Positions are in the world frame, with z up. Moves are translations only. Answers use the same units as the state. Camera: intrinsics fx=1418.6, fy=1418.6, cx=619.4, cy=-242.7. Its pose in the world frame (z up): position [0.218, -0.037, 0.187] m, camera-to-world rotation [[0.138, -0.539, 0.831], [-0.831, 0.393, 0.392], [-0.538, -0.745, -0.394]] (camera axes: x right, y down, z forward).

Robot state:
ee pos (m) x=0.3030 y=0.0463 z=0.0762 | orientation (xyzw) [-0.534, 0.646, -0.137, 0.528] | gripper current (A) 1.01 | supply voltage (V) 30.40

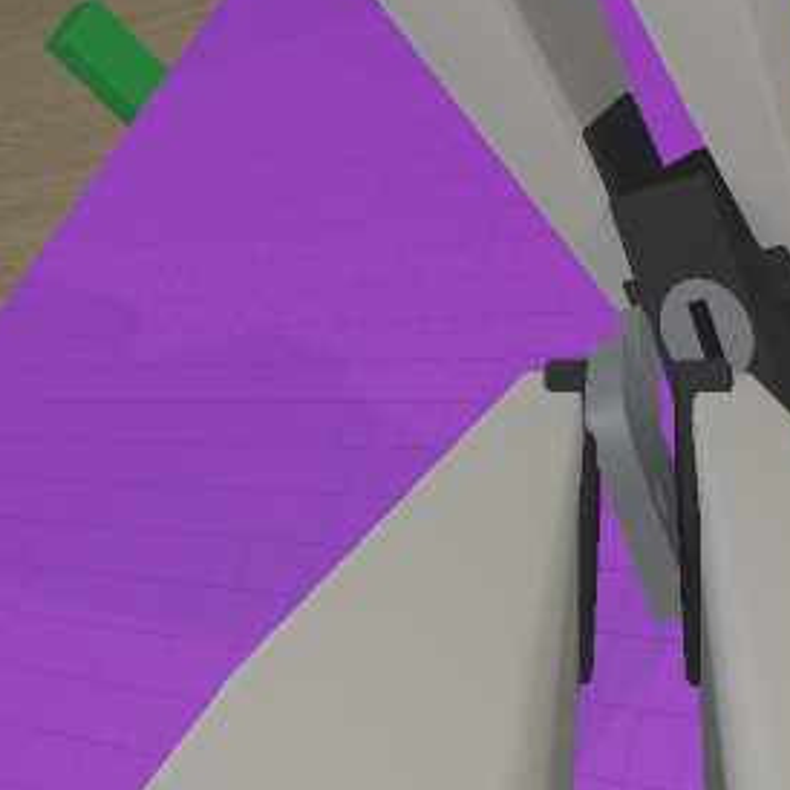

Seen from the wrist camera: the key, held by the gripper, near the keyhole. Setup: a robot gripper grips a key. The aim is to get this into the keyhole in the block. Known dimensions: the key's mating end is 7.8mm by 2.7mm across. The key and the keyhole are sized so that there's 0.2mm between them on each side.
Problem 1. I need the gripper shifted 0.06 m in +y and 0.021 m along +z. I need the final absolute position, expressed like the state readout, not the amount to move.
x=0.3030 y=0.1063 z=0.0972
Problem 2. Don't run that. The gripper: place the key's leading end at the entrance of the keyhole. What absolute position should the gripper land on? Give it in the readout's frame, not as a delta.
x=0.3121 y=0.0461 z=0.0621
